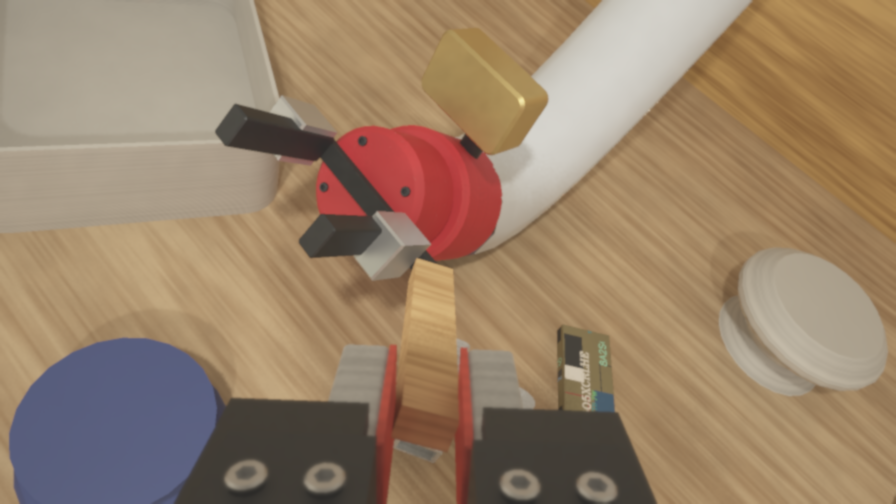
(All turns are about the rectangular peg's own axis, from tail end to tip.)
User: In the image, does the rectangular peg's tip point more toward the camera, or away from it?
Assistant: Away
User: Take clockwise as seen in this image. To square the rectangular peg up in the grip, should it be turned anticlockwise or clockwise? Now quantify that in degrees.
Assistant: Anticlockwise, 16°
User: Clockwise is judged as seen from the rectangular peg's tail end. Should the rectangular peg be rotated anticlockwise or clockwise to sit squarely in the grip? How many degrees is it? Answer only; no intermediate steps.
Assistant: Anticlockwise, 16°
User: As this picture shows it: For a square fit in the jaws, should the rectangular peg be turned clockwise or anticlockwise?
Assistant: Anticlockwise
